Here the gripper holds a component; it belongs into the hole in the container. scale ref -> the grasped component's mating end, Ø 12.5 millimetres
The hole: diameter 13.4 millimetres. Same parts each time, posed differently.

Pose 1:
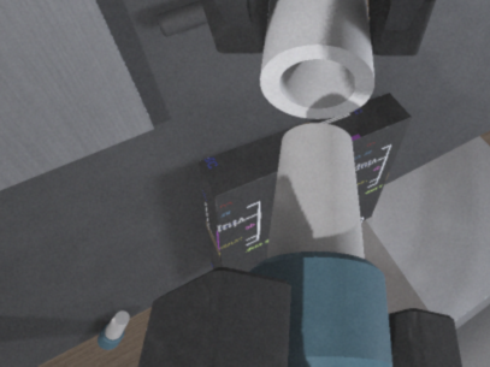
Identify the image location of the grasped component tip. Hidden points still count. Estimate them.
(317, 143)

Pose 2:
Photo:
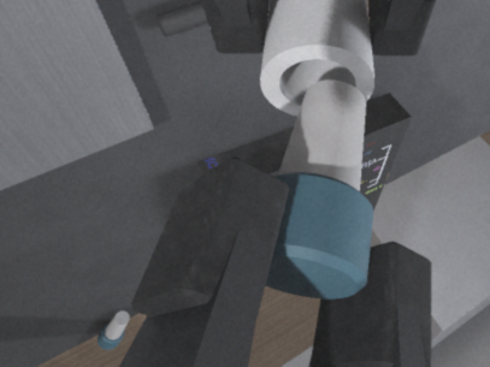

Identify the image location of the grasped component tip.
(335, 101)

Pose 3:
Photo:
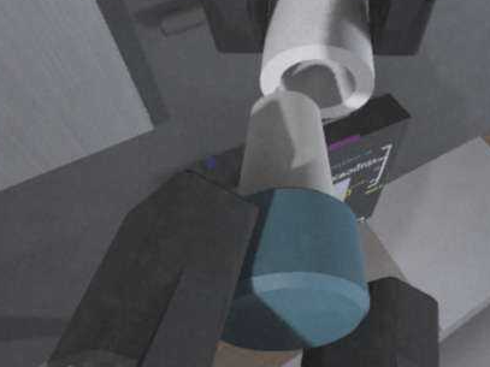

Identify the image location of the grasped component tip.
(285, 117)

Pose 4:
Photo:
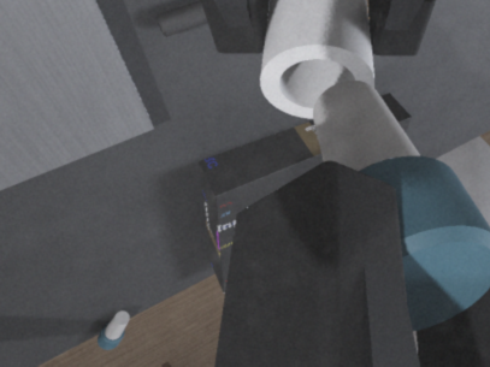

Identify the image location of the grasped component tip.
(346, 109)

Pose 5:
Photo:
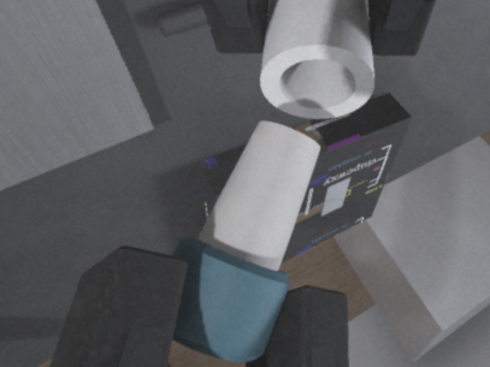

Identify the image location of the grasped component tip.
(289, 136)

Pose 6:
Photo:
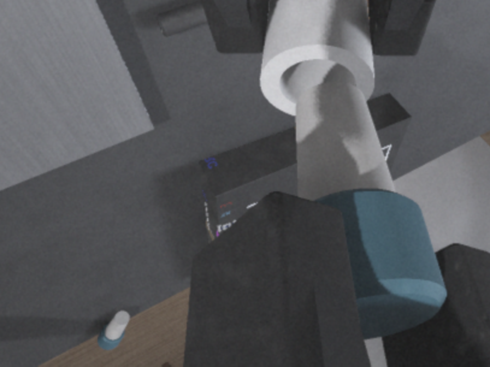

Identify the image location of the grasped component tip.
(330, 106)

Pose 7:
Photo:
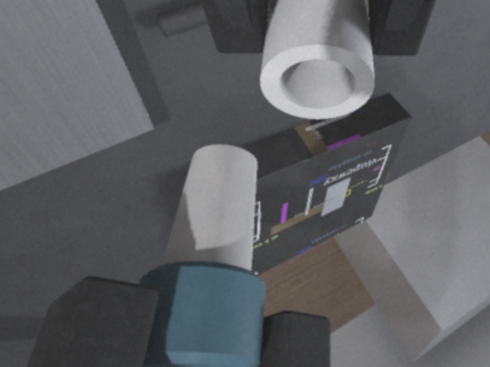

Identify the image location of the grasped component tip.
(225, 161)
